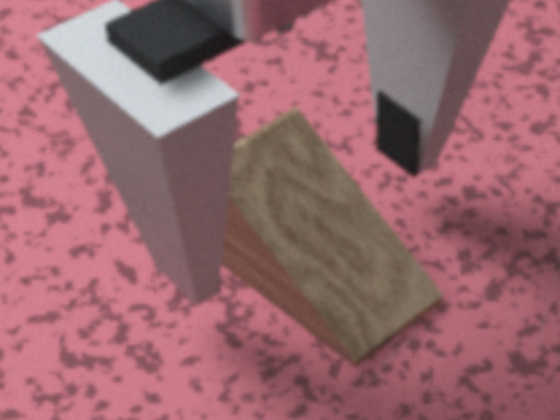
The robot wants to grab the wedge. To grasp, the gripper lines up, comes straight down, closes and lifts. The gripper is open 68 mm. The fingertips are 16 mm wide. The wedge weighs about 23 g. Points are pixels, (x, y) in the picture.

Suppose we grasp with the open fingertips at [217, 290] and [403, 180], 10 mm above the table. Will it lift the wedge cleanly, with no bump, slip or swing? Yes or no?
Yes
